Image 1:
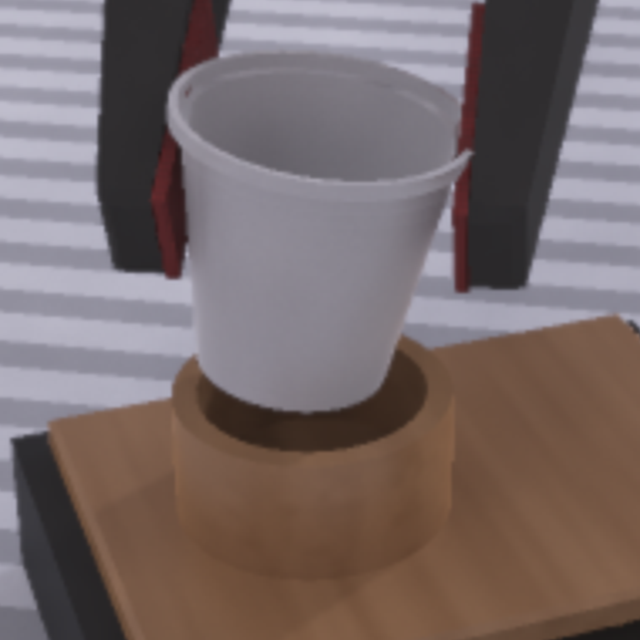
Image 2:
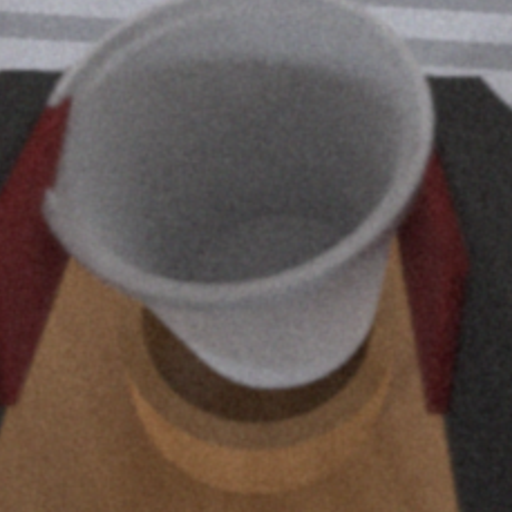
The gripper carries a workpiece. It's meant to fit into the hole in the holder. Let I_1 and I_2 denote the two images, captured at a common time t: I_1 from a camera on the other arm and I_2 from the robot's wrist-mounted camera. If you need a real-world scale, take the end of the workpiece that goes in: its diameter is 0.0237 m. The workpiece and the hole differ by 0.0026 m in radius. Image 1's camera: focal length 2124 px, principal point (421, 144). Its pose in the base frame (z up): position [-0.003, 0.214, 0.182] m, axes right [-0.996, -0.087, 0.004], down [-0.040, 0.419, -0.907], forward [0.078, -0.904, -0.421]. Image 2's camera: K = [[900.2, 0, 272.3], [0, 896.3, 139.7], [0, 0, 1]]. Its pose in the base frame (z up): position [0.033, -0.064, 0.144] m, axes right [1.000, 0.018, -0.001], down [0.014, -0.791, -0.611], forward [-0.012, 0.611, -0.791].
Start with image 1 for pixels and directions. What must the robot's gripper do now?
Tilt the workpiece's rear end 8 degrees left, pivoting on its leading end. Move the workpiece 2 mm right. Then push it straight in.
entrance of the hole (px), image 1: (312, 388)
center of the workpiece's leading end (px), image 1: (291, 359)
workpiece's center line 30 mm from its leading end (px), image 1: (320, 142)
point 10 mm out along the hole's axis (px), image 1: (310, 318)
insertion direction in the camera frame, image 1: [0.00, 0.91, 0.42]
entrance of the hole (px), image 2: (257, 309)
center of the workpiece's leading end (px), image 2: (278, 293)
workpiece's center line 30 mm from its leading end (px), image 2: (235, 145)
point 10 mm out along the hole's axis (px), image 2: (256, 270)
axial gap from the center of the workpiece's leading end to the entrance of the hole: 4 mm
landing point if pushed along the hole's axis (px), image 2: (278, 309)
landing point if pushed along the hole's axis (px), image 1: (292, 387)
